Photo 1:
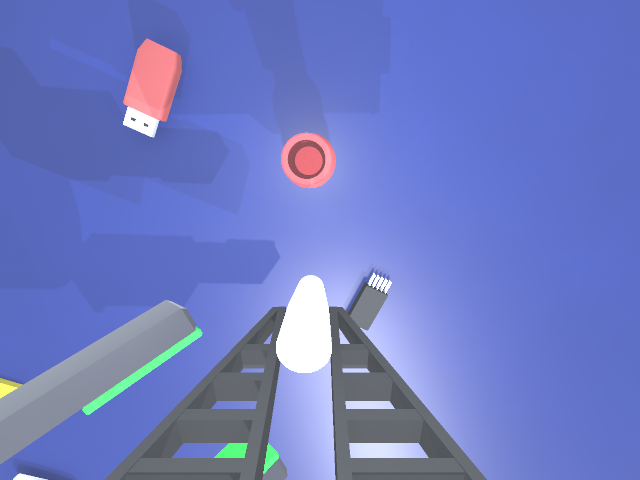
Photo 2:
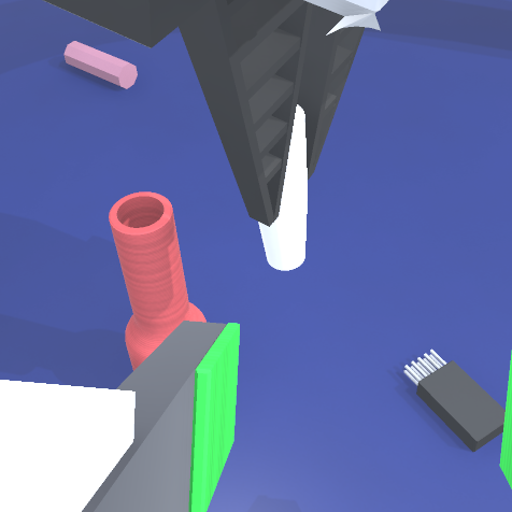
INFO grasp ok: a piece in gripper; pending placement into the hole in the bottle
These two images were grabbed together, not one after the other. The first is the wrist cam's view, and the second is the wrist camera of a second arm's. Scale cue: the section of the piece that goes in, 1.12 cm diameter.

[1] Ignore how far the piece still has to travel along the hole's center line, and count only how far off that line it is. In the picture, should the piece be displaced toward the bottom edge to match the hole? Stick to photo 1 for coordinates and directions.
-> No

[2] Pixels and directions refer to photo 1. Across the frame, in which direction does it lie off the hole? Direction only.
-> right

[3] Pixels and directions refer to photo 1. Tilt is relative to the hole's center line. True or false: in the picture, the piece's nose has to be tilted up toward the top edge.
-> True

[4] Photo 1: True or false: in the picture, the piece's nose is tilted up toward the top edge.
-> False

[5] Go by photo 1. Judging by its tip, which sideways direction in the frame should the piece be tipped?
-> Left
